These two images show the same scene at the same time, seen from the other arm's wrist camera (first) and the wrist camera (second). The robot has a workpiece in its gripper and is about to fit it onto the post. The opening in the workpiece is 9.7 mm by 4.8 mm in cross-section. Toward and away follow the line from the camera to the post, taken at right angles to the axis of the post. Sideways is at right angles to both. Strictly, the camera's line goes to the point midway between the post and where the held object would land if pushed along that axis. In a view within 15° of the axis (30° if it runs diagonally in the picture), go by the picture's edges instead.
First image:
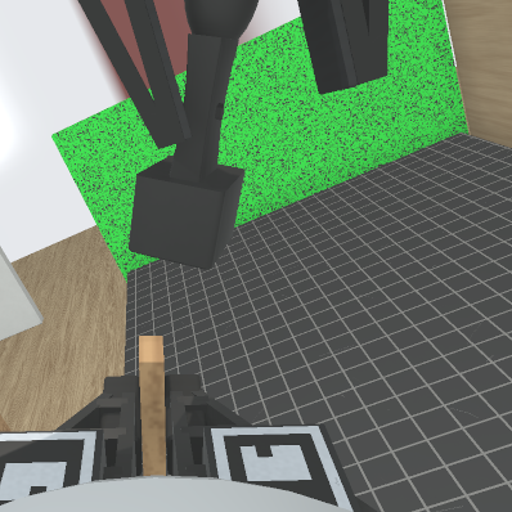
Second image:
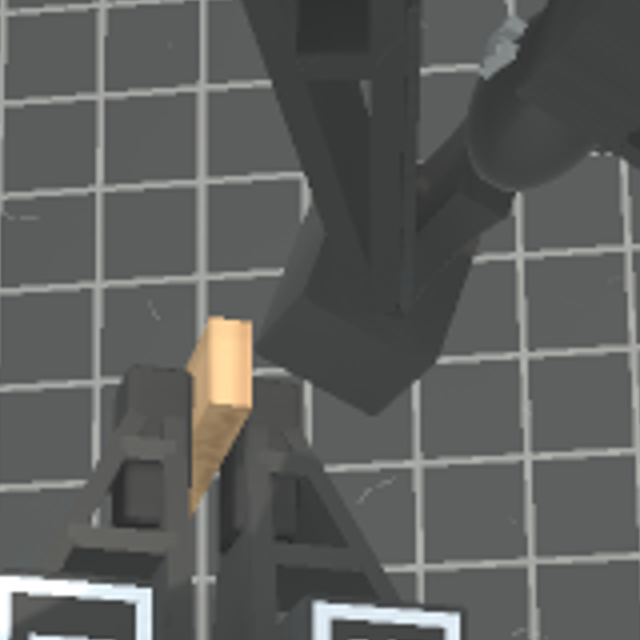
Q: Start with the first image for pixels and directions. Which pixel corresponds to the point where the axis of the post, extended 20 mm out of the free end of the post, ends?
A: (148, 247)
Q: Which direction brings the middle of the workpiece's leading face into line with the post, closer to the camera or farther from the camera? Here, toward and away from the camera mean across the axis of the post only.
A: Farther
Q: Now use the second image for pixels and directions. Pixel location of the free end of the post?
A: (231, 362)
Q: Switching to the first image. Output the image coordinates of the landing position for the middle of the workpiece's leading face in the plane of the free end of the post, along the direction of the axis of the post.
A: (183, 359)
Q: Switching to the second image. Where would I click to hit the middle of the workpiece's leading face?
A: (344, 307)
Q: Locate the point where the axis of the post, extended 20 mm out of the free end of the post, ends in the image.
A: (277, 269)
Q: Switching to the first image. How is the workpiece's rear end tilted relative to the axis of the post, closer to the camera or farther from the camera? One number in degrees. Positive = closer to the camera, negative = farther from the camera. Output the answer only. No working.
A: 0
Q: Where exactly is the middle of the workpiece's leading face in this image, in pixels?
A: (183, 243)
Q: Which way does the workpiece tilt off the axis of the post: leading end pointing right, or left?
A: Left
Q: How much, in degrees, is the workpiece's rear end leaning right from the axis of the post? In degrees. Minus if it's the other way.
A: 8
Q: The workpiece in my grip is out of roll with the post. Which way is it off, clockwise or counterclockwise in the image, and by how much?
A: Clockwise, by 19°.
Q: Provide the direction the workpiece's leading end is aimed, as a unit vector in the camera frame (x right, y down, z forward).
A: [-0.11, 0.91, 0.40]
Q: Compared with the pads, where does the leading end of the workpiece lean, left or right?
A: Left
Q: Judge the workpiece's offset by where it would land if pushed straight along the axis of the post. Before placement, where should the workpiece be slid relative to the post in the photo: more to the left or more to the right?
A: It should be slid more to the left.
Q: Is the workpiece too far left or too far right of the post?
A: right
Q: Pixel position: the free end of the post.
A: (151, 348)
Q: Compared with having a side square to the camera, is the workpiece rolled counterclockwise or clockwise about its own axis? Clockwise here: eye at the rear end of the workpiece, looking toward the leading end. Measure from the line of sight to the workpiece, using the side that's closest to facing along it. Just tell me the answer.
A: Clockwise
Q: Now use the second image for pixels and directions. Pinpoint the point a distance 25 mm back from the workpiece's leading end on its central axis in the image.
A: (469, 178)
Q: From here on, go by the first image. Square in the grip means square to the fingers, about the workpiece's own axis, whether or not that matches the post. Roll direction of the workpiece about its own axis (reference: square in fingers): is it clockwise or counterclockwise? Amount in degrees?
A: 19° clockwise
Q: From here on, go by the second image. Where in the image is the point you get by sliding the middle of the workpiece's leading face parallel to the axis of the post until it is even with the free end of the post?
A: (286, 406)
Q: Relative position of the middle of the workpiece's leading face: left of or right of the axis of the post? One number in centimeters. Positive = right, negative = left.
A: 0.7
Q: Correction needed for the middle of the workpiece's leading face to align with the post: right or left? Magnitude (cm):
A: 0.7 cm left
